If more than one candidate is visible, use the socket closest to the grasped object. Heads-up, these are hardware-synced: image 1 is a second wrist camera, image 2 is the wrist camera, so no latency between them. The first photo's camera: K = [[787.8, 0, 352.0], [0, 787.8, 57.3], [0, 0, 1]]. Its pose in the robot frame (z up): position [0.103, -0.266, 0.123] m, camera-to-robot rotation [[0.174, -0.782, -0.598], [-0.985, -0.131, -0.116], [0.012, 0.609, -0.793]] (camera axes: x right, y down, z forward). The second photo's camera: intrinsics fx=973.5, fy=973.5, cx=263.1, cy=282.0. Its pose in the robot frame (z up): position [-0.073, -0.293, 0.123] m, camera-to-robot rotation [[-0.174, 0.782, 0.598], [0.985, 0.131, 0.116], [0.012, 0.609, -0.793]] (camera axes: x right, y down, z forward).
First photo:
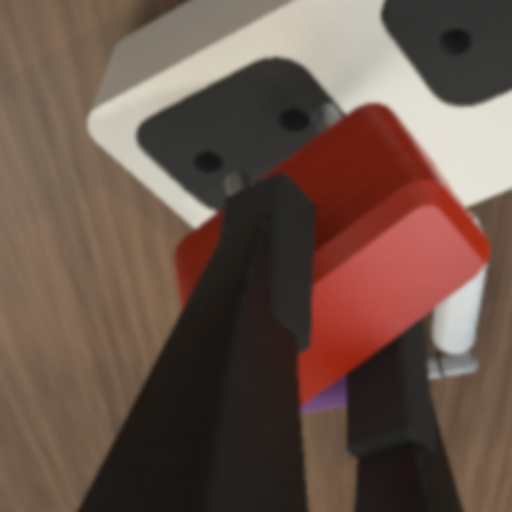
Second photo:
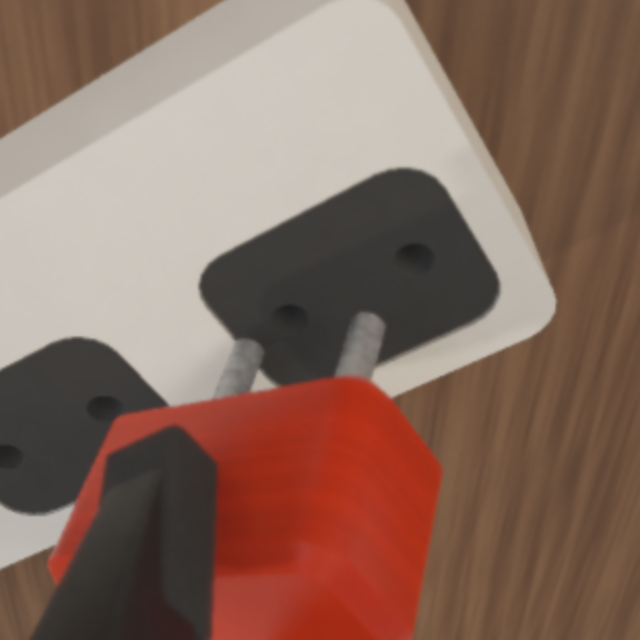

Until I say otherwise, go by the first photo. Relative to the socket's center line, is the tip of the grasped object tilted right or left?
left

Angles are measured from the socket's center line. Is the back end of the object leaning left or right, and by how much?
Right, 15°

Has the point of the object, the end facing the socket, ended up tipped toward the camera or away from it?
Away from it

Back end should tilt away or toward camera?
away

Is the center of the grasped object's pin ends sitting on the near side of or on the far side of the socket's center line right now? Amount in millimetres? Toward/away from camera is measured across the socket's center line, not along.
4 mm to the near side

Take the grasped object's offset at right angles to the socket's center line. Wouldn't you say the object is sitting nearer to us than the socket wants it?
Yes

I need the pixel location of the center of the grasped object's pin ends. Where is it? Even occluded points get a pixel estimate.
x=280, y=146

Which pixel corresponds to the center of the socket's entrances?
x=250, y=141

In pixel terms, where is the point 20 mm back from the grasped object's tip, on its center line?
x=310, y=218

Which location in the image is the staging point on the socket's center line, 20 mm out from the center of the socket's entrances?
x=238, y=229

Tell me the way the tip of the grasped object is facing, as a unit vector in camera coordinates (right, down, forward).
[-0.30, -0.44, 0.85]

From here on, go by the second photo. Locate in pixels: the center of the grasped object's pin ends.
x=306, y=334

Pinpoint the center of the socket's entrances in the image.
x=350, y=291

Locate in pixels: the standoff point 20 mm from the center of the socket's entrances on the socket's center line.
x=364, y=395

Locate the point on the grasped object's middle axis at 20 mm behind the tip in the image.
x=265, y=459

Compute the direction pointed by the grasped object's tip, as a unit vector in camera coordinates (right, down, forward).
[0.27, -0.71, 0.65]

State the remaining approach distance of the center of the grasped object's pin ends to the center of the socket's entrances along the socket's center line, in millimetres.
5 mm

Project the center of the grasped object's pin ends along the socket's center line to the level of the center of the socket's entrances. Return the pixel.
x=305, y=311

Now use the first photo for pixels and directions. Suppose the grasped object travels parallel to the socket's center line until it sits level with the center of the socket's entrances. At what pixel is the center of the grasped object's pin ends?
x=282, y=127

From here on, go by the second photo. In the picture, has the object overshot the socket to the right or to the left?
It has overshot to the left.
